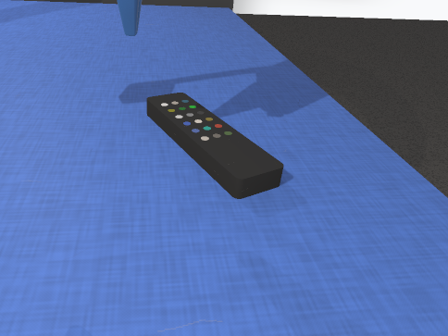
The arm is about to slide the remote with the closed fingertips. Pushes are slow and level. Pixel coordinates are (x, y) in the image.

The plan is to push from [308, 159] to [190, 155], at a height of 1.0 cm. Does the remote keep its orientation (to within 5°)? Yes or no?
No

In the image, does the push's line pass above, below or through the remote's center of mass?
Below it

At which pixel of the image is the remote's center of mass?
[204, 135]

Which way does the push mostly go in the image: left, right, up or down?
left
